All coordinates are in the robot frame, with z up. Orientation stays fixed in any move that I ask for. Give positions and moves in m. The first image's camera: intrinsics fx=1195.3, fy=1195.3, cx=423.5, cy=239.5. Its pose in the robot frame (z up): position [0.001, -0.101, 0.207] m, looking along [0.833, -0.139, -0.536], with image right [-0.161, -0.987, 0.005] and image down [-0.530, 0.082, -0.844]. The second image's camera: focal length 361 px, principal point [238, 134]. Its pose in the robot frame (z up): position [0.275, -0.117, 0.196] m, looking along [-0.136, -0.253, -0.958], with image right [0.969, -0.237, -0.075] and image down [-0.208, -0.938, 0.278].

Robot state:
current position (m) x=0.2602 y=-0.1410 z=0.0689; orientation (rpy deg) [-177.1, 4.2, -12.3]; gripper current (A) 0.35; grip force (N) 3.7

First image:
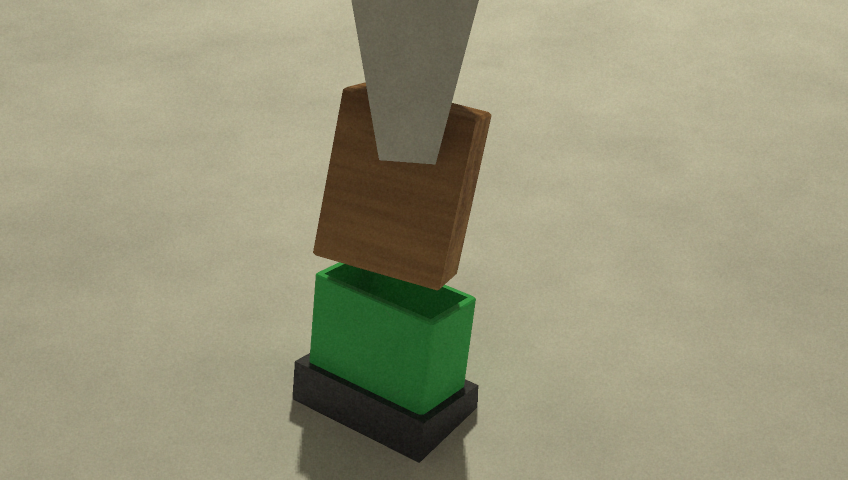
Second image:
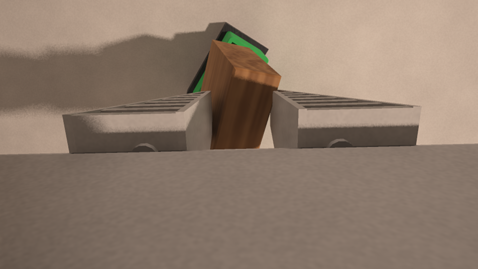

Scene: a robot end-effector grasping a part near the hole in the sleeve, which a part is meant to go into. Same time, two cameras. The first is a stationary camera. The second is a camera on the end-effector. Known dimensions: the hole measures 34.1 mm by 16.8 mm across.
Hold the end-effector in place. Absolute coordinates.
x=0.2602 y=-0.1410 z=0.0689
